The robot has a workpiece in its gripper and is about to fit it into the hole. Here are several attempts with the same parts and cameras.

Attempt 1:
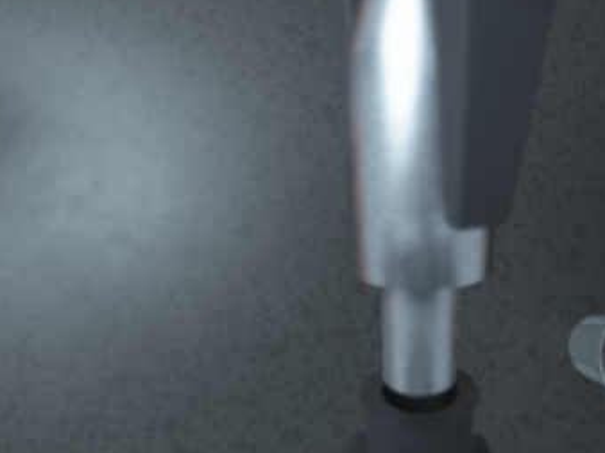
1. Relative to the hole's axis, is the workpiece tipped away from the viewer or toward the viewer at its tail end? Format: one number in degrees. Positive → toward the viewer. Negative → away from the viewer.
0

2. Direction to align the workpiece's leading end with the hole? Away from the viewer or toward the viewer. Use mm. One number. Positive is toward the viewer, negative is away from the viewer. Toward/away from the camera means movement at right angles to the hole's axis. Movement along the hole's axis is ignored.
0.1

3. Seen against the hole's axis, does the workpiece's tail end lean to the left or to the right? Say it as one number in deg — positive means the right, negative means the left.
0

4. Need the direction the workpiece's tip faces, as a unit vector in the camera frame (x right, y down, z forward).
[0.00, 0.98, 0.21]

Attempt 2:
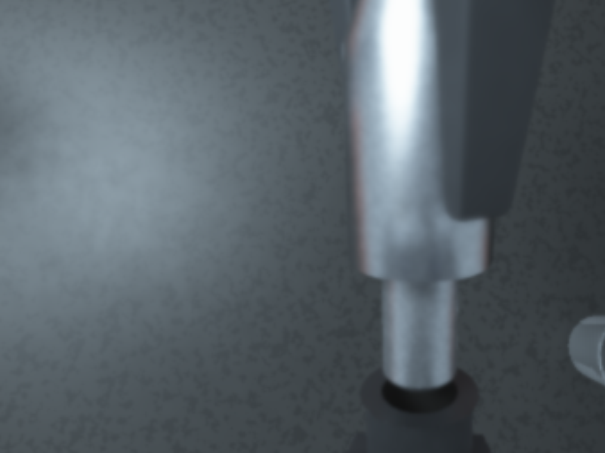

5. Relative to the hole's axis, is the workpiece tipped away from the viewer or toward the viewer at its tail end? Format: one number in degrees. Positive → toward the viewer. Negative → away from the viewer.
0

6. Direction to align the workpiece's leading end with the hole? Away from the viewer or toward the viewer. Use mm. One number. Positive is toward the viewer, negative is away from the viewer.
0.0

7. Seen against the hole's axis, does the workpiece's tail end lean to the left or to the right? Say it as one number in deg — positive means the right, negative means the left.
0

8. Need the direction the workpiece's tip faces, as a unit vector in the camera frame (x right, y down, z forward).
[0.00, 0.98, 0.22]

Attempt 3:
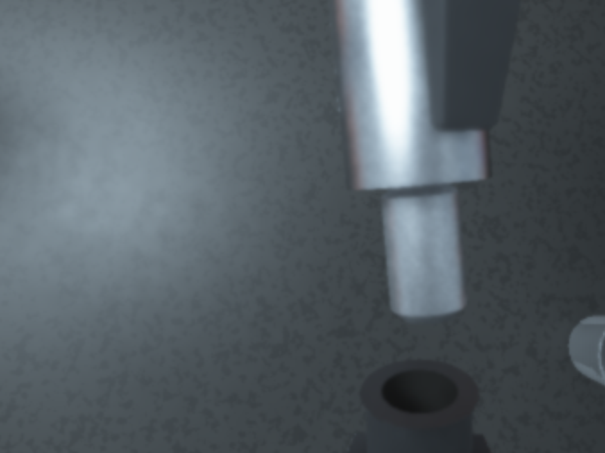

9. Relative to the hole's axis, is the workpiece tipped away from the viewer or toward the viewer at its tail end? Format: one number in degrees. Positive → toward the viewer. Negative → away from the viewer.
-8

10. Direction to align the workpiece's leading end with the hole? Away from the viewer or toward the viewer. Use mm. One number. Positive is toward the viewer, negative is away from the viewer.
-0.9

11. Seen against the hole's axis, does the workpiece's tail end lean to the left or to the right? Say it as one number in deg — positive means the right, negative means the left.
-5

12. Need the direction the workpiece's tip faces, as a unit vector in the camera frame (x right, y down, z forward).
[0.08, 0.99, 0.08]

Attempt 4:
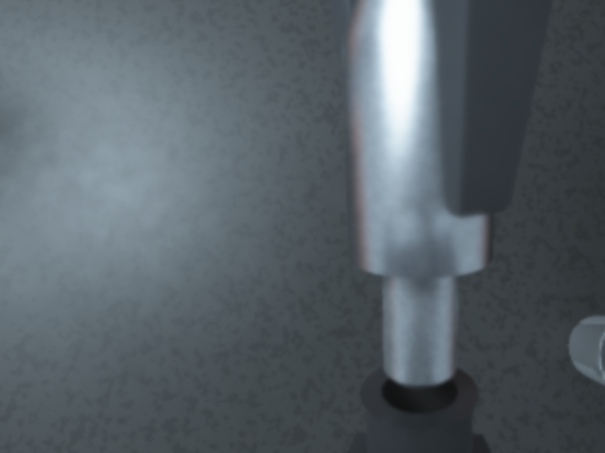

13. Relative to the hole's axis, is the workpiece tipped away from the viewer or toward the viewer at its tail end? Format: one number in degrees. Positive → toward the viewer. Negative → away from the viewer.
0

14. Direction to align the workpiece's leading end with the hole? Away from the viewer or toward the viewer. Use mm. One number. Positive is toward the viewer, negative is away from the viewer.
0.1

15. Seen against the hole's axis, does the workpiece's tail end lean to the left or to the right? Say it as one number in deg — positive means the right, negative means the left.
0

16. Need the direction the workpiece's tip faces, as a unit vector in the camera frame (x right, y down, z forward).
[0.00, 0.98, 0.21]

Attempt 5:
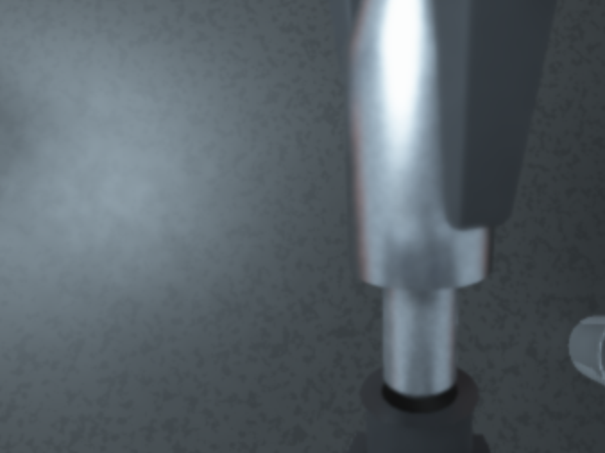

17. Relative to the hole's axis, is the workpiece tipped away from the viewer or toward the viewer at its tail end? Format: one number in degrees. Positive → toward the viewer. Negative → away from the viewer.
0

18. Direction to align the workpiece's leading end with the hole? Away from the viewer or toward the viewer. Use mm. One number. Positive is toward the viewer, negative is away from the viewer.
0.0

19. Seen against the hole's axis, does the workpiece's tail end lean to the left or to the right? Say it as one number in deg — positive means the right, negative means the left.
0

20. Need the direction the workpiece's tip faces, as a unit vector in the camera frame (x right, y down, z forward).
[0.00, 0.98, 0.22]
